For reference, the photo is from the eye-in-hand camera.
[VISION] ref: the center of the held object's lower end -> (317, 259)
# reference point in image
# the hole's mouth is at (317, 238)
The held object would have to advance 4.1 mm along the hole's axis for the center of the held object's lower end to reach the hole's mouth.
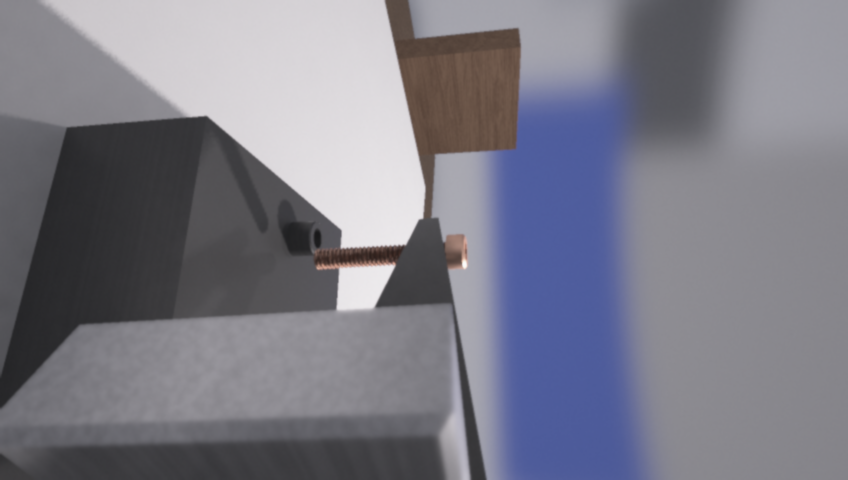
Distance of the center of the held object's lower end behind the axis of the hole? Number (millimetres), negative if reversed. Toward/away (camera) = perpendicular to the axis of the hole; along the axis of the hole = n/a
-9.9

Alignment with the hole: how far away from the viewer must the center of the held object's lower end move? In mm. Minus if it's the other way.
9.9

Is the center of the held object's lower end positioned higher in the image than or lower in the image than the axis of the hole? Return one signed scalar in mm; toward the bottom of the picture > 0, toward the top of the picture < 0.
6.2

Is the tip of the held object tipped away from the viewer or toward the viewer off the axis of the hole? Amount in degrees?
3 degrees away

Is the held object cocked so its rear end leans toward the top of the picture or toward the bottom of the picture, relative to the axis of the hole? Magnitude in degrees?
2 degrees up

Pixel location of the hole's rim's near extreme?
(313, 238)

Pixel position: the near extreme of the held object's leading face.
(313, 259)

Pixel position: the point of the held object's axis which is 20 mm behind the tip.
(385, 255)

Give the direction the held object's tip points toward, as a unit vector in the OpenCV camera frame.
[-0.98, 0.06, 0.20]

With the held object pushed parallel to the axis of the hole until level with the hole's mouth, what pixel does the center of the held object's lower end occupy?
(304, 259)
